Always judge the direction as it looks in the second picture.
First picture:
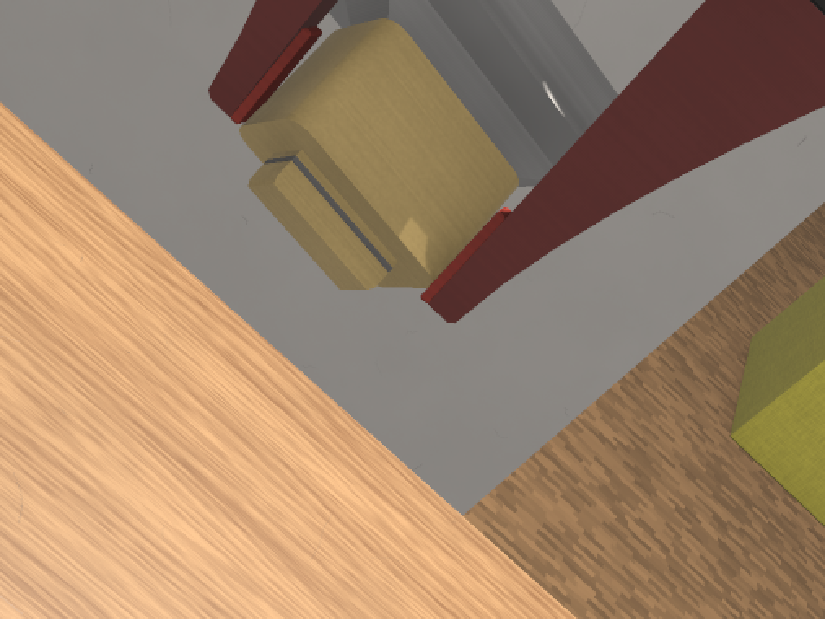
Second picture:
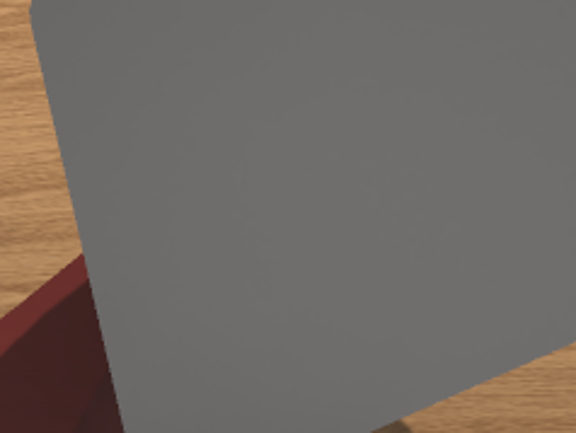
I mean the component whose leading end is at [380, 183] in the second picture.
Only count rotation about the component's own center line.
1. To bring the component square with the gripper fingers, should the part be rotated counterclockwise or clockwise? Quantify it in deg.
24.9° clockwise
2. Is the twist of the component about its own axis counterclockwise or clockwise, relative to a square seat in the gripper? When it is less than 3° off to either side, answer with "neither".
counterclockwise
